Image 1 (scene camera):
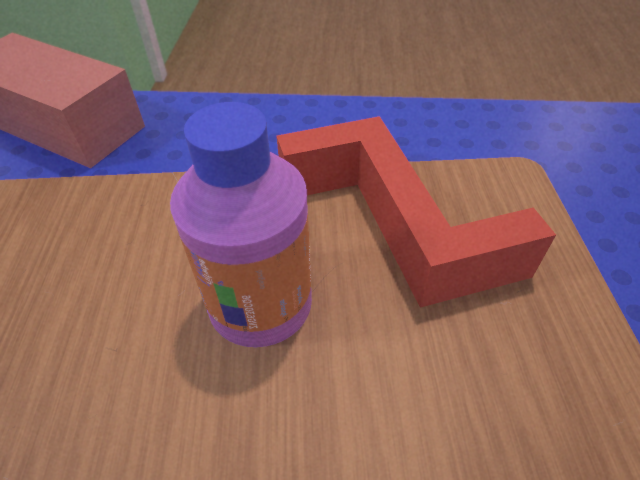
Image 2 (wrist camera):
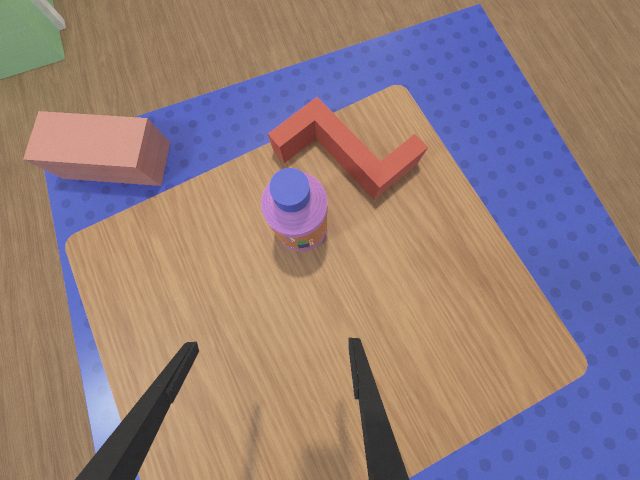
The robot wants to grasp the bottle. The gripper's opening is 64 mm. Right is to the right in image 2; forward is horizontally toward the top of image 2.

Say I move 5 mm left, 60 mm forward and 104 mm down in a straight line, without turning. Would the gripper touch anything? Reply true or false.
false
